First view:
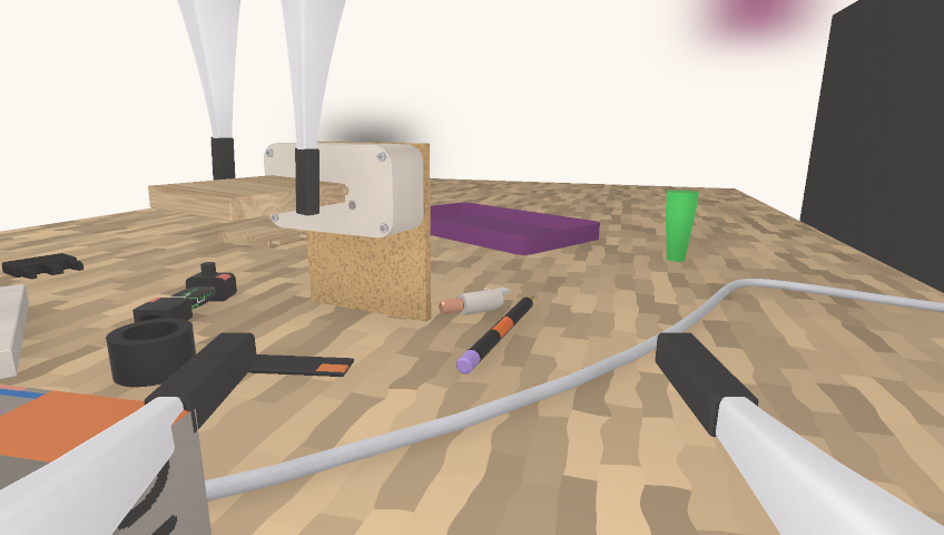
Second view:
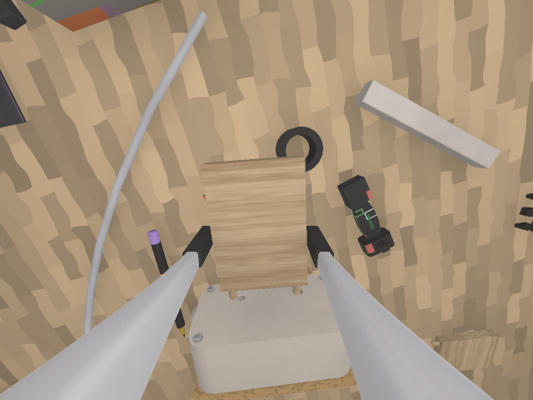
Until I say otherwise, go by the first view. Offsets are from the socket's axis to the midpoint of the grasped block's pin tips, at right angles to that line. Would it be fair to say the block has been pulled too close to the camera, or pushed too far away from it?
pulled

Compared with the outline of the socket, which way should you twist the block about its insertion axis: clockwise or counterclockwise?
Twist it counterclockwise.

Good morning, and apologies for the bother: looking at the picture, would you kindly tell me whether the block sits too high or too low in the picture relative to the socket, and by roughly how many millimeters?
Too high, by 8.9 mm

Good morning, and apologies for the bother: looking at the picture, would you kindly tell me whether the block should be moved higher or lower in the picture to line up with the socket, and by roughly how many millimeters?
Lower, by 8.9 mm
